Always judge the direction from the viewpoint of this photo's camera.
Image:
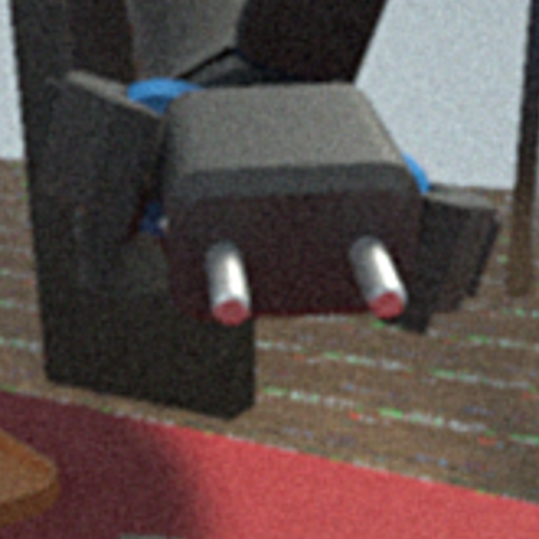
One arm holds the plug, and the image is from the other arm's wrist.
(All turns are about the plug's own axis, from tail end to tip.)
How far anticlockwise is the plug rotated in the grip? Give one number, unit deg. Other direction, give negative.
16.4

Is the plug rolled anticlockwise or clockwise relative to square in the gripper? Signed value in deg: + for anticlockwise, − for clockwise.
16.4
